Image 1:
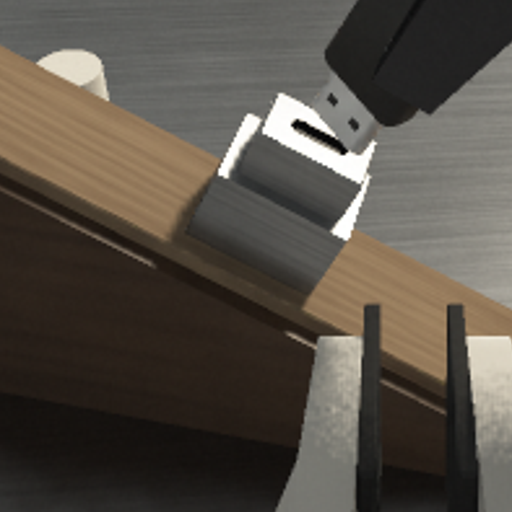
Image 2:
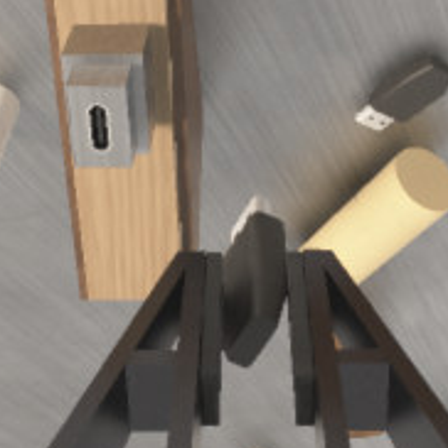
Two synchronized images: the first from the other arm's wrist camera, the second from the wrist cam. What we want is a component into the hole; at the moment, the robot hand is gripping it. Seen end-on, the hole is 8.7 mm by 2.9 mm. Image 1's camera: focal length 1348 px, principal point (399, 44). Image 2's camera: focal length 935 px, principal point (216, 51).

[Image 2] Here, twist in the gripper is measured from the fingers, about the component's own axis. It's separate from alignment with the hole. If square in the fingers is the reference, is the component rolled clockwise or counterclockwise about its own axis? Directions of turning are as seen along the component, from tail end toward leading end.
Clockwise
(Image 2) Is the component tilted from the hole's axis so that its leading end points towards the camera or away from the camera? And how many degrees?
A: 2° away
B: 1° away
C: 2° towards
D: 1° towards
A
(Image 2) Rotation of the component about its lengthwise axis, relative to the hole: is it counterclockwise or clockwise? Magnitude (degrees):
30° clockwise
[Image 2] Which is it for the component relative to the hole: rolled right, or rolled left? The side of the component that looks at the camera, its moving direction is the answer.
Right
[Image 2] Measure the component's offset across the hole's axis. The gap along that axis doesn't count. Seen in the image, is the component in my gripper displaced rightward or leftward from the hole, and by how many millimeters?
Rightward, 24.8 mm
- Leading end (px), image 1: (336, 128)
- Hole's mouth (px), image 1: (320, 137)
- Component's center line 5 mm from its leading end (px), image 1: (357, 99)
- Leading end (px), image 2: (250, 217)
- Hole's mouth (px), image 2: (99, 128)
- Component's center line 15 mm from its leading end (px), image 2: (250, 281)
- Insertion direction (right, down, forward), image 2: [0.03, -0.42, 0.91]
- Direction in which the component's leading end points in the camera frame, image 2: [0.03, -0.38, 0.92]
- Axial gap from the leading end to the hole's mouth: 23.3 mm
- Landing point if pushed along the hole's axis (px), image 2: (250, 135)
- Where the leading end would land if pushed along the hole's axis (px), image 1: (256, 255)
